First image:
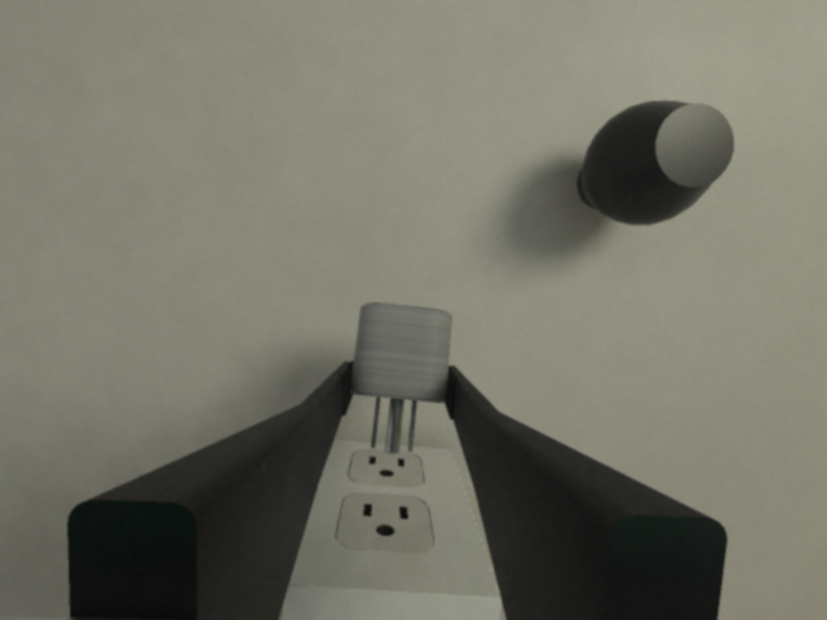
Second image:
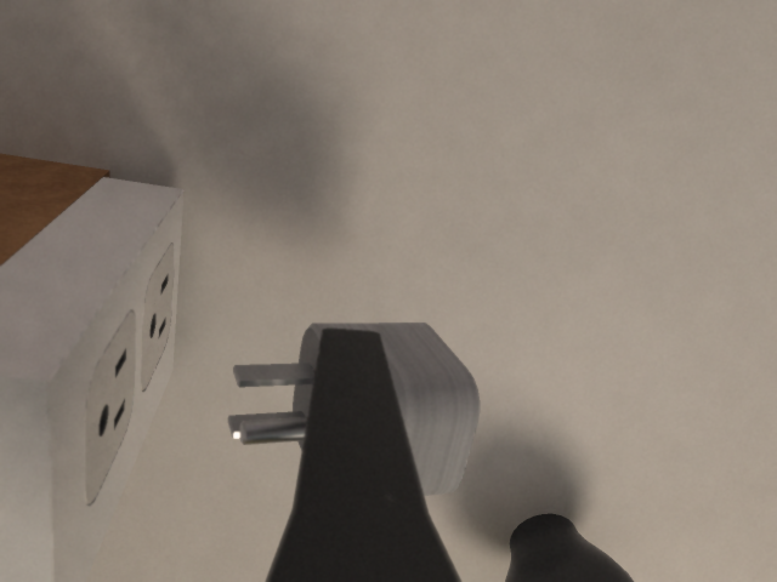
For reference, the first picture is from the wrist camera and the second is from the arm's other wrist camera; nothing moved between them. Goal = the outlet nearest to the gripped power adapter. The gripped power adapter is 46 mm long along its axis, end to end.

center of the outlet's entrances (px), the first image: [385, 519]
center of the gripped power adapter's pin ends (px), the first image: [391, 450]
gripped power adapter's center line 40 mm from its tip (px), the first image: [403, 332]
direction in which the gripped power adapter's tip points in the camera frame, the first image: [-0.10, 0.97, -0.21]
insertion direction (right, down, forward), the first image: [-0.11, 0.99, 0.09]
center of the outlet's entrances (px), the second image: [112, 403]
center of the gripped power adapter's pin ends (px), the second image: [236, 415]
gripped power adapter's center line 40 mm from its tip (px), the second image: [412, 405]
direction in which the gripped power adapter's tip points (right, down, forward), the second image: [-0.92, -0.01, -0.40]
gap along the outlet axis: 24.5 mm
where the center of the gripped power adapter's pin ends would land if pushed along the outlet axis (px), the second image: [112, 402]
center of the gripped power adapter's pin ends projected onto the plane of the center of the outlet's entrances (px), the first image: [383, 520]

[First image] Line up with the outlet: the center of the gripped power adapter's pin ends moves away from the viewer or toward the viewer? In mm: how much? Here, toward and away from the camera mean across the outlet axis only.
away, 0.6 mm

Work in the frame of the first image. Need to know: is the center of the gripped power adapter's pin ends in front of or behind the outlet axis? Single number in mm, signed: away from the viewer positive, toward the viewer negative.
-0.6

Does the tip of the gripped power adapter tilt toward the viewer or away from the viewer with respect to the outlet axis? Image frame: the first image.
toward

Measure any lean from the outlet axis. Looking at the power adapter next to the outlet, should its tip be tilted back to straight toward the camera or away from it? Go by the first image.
Its tip should be tilted back away from the camera.

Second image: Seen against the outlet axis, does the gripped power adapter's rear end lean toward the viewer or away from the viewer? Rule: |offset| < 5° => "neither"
away

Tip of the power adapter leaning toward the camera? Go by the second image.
Yes

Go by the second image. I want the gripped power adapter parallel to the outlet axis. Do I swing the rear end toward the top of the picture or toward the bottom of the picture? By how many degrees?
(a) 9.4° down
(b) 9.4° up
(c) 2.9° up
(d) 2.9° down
a
